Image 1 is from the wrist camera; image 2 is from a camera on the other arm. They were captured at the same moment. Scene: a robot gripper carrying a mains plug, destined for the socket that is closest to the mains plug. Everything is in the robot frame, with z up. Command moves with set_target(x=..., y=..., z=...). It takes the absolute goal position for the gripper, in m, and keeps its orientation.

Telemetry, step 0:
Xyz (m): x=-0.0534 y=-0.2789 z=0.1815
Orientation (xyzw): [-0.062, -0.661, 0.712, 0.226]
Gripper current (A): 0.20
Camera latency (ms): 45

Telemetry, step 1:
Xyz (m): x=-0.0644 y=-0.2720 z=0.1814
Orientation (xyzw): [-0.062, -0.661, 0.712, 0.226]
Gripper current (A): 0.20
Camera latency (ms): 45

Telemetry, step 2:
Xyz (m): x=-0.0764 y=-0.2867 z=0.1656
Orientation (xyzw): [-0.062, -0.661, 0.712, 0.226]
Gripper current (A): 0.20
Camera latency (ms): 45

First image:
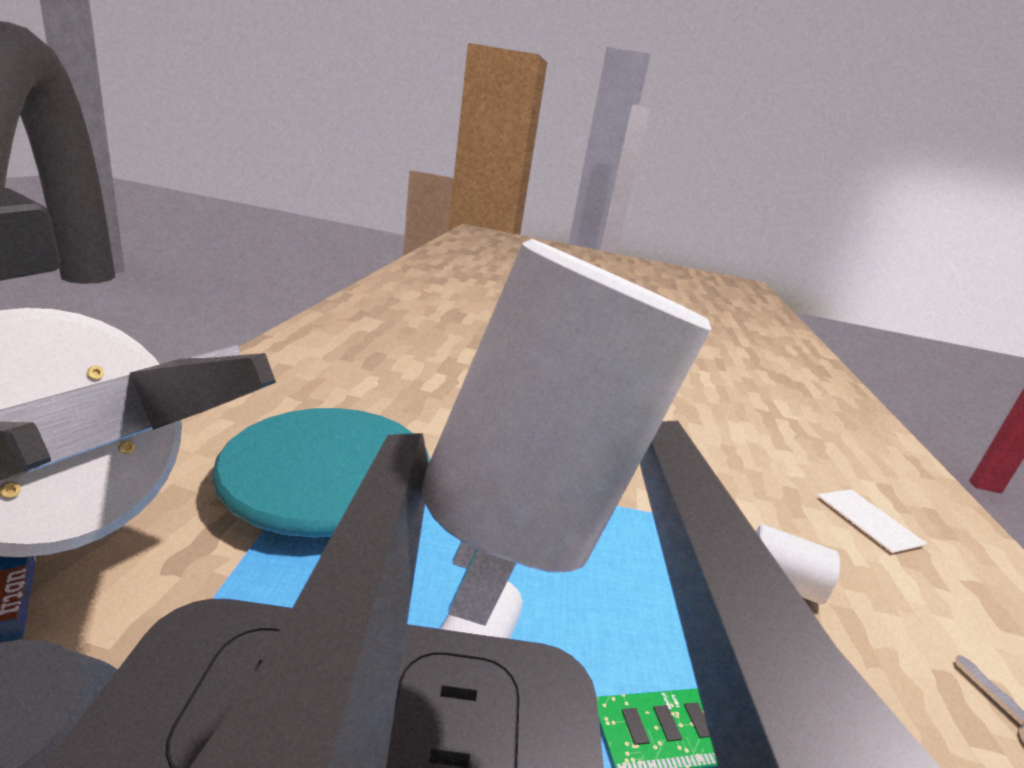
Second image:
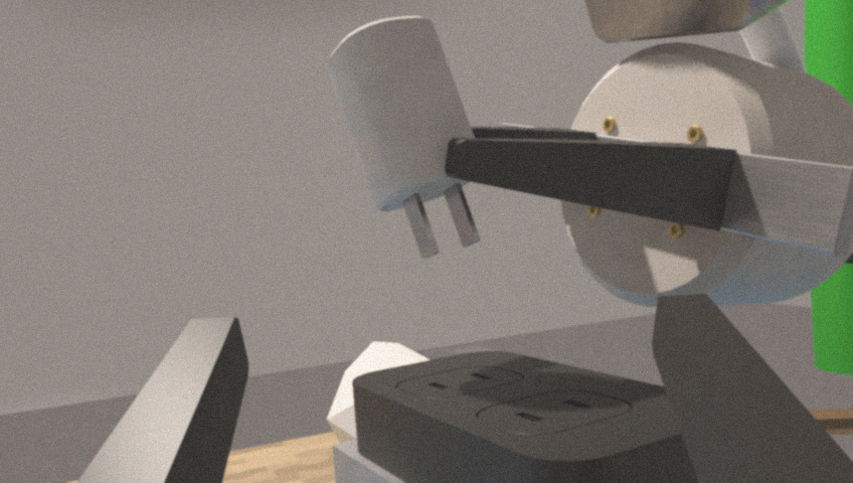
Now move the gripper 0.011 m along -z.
set_target(x=-0.0764, y=-0.2867, z=0.1546)
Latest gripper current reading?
0.20 A
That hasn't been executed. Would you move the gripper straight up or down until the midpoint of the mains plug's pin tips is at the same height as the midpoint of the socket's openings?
set_target(x=-0.0764, y=-0.2867, z=0.1325)
